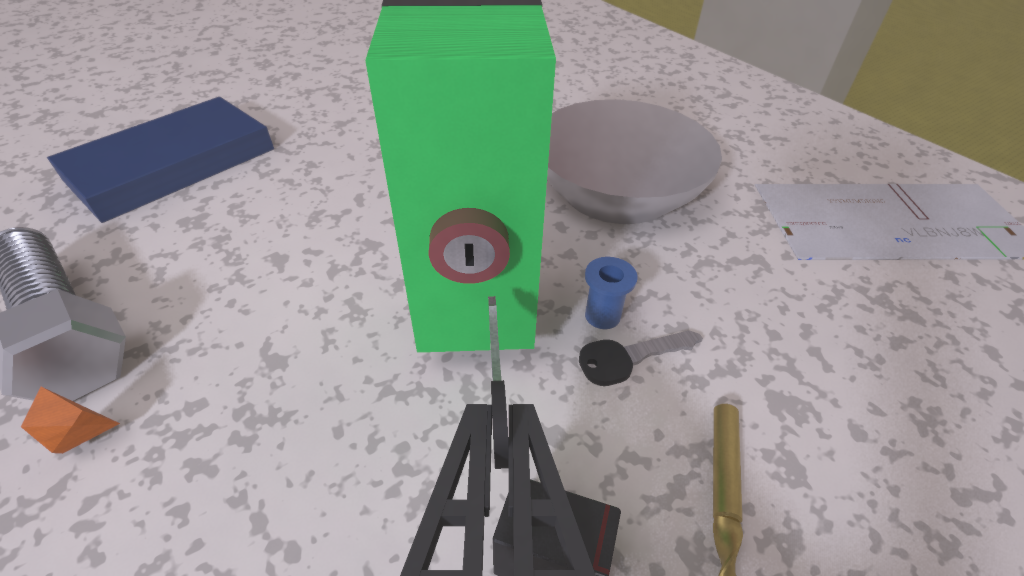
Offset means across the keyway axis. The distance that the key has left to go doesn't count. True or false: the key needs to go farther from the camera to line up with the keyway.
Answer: False

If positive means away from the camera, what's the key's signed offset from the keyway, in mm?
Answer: +12.0 mm

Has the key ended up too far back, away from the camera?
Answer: Yes

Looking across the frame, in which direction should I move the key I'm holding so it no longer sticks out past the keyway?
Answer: To the left.

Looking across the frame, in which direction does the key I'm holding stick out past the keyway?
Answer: To the right.
